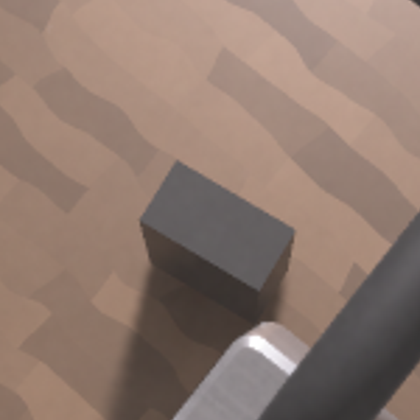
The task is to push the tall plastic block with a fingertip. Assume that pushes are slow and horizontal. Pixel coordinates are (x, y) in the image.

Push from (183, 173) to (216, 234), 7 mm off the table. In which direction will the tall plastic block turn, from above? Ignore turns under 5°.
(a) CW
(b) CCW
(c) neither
b
